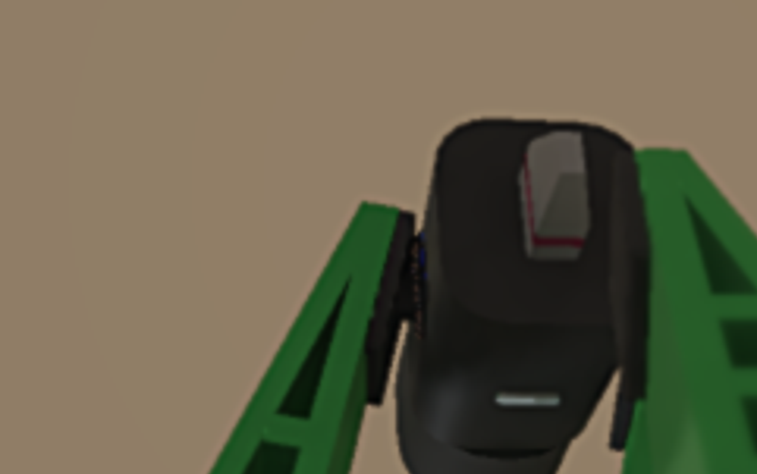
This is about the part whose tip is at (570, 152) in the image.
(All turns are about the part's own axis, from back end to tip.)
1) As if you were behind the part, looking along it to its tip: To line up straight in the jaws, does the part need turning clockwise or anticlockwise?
Anticlockwise
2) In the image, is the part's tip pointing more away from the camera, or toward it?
Toward
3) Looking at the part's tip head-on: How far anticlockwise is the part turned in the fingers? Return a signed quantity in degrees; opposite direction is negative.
14
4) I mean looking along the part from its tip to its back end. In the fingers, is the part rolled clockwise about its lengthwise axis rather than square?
No
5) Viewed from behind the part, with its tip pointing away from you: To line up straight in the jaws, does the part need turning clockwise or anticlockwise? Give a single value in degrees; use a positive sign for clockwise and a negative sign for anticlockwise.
-14
